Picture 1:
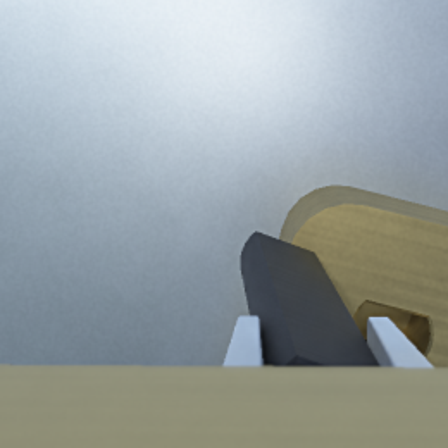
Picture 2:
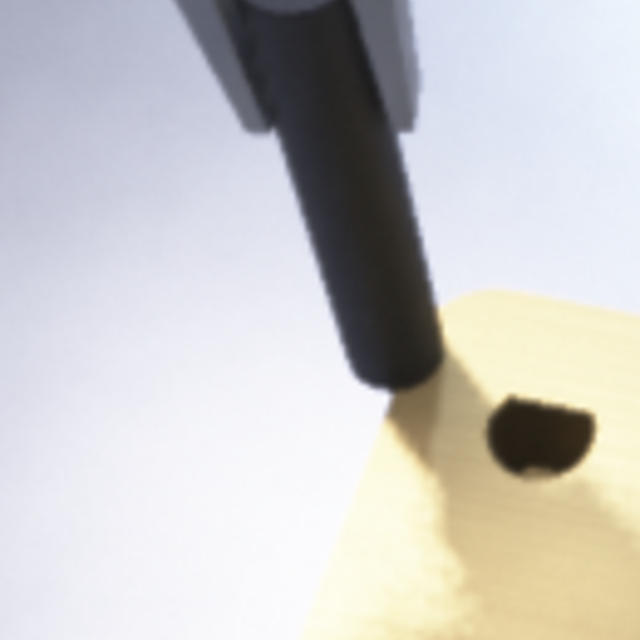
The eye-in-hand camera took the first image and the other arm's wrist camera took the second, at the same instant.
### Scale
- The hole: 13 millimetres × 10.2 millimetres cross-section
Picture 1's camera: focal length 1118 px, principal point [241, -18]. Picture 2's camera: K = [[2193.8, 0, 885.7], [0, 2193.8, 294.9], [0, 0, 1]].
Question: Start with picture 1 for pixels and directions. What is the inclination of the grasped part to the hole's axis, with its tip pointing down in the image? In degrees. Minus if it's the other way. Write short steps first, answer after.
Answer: Tip at [277, 261]
50 mm back along its center line: [308, 341]
If it were straight, that would be at [293, 343]
The difference has a component of 2.0 px up in the image
At about 8.36 px/mm, that's 2.0 / 8.36 = 0.2 mm
Its rear end leans asin(0.2 / 50) = 0° that way
So: 0
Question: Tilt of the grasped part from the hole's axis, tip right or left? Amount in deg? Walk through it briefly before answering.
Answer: Tip at [277, 261]
50 mm back along its center line: [308, 341]
If it were straight, that would be at [293, 343]
The difference has a component of 15.2 px right
At about 8.23 px/mm, that's 15.2 / 8.23 = 1.8 mm
Its rear end leans asin(1.8 / 50) = 2° that way, so its tip points left
So: Left, 2 degrees
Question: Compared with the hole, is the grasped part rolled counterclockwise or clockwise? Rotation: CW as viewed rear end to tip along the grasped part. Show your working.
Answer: Across its tip, its midline runs from [245, 250] to [310, 273]
Matched to the hole, that would run from [244, 253] to [311, 270]
So it's rolled about 6° clockwise
So: Clockwise
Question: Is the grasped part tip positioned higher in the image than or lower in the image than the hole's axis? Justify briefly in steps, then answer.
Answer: Tip at [277, 261], hole at [391, 332]
Gap along the axis ≈ 0.4 mm
Pushed straight in, it lands at [277, 261]
Its miss has a component of 71.6 px up in the image
Scale that way ≈ 6.1 px/mm
Offset = 71.6 / 6.1 = 11.7 mm
So: Higher
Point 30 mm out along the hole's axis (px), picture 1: [421, 389]
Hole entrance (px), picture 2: [541, 431]
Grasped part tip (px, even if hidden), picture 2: [396, 351]
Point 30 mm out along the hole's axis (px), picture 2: [510, 307]
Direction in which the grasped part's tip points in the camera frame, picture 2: [-0.05, 0.53, 0.85]
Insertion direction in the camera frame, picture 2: [-0.02, 0.52, 0.85]
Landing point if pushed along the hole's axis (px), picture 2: [397, 353]
